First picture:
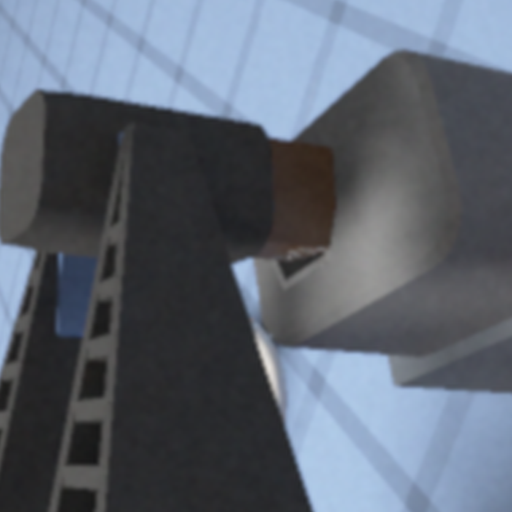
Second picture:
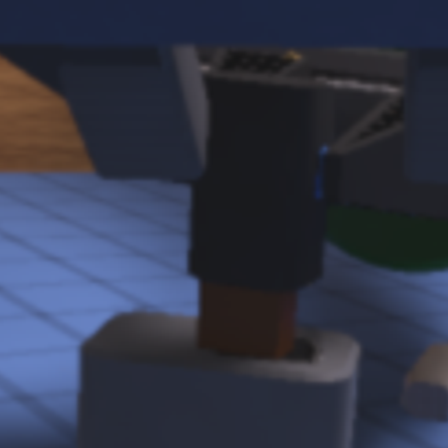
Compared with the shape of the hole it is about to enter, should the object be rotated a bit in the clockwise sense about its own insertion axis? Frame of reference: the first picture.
No

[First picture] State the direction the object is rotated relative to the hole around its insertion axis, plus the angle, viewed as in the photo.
clockwise, 11.5°

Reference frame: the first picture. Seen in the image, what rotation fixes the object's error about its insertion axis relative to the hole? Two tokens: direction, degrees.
anticlockwise 11.5

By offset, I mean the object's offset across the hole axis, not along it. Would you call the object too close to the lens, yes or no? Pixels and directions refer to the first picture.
Yes

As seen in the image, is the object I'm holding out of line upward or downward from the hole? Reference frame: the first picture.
upward

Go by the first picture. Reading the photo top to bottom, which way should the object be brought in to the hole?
Toward the bottom
